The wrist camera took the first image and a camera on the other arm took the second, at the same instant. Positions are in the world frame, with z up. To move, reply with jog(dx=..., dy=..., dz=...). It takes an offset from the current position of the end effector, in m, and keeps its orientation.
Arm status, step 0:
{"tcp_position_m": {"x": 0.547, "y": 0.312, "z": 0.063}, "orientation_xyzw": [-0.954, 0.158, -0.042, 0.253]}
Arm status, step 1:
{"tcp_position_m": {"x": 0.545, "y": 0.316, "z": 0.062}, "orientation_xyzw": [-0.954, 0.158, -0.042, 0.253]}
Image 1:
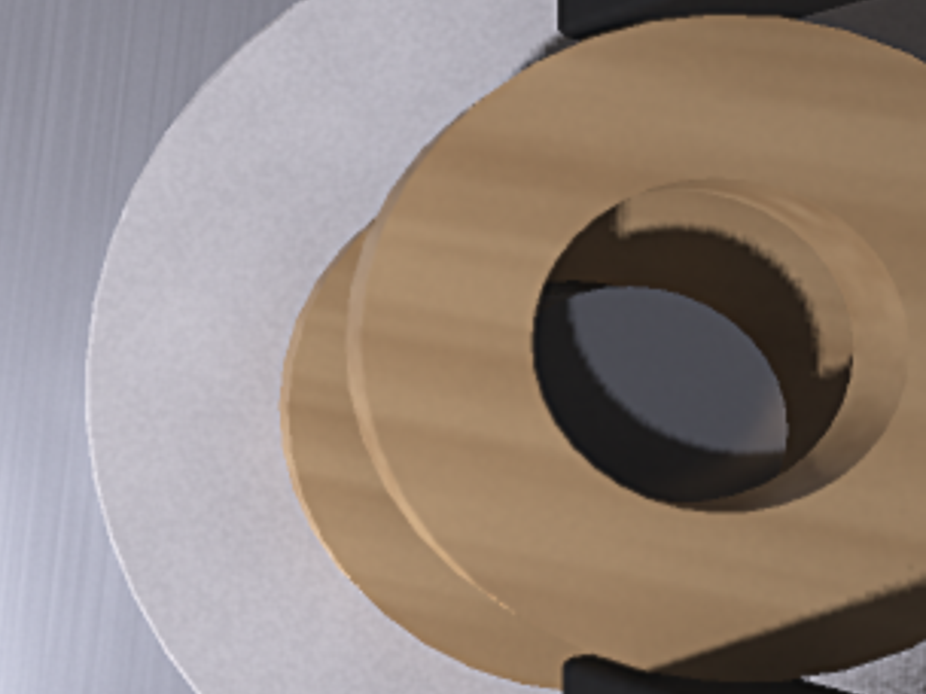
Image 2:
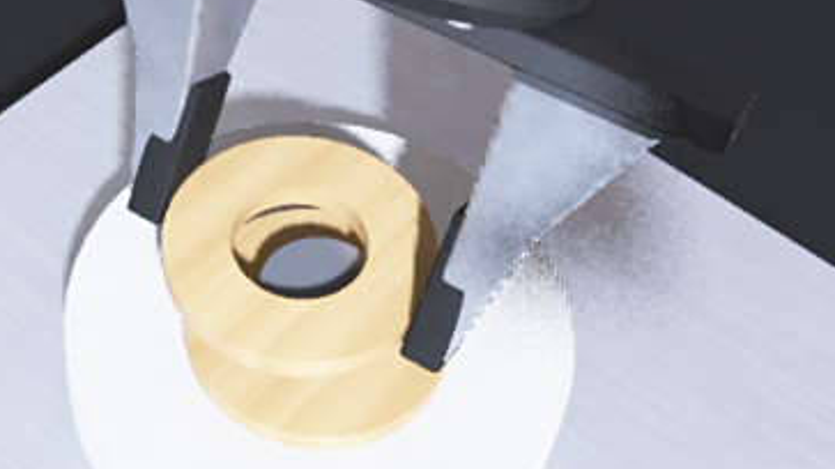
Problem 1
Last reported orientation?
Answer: [-0.954, 0.158, -0.042, 0.253]

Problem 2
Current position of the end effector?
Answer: {"x": 0.545, "y": 0.316, "z": 0.062}

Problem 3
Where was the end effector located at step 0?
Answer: {"x": 0.547, "y": 0.312, "z": 0.063}

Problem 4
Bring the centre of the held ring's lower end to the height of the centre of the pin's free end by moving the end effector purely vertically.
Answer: jog(dx=0.000, dy=0.000, dz=-0.001)
